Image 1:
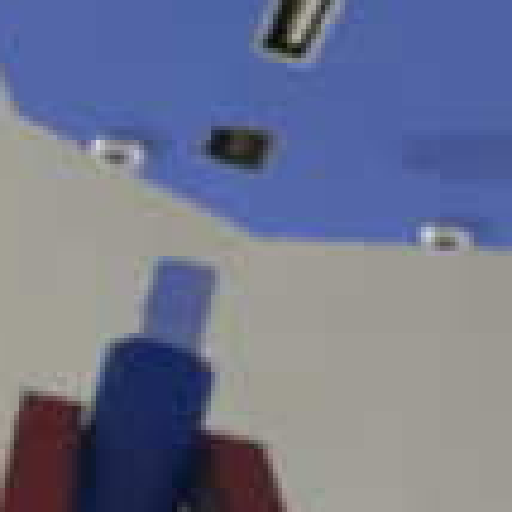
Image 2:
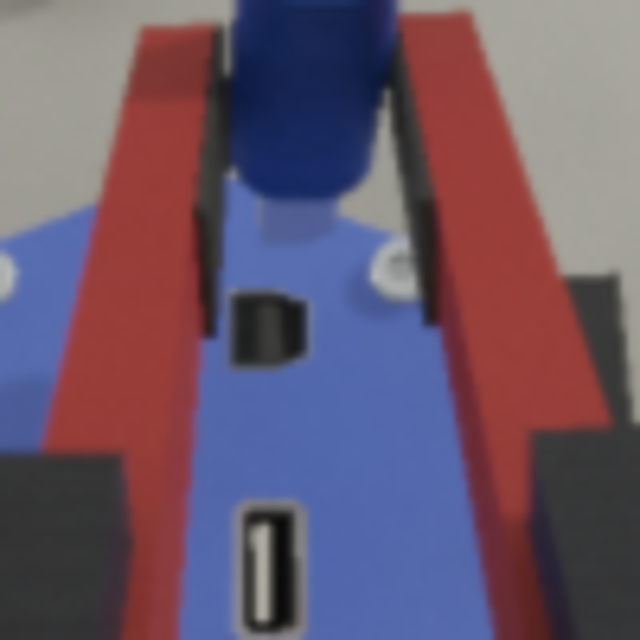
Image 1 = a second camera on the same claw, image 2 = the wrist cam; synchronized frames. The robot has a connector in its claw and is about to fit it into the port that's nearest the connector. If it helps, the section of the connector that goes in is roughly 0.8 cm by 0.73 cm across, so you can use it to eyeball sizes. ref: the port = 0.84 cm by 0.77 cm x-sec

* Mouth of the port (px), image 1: [238, 147]
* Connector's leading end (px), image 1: [183, 275]
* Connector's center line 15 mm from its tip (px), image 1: [154, 385]
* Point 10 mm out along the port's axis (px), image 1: [228, 215]
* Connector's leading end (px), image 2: [294, 209]
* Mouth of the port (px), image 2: [268, 329]
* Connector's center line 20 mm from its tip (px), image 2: [305, 105]
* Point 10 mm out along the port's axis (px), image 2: [264, 289]
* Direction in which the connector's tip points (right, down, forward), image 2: [-0.04, 0.54, 0.84]
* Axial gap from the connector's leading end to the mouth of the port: 16 mm
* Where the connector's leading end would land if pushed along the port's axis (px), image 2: [299, 278]
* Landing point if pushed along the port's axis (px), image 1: [202, 164]

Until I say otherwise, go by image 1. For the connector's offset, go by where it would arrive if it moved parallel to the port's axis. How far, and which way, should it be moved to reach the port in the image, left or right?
4 mm right

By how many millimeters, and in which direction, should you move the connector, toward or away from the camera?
5 mm toward the camera

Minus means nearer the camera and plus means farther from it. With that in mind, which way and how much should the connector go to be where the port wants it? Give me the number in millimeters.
-5 mm

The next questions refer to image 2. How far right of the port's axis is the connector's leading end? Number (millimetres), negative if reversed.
+4
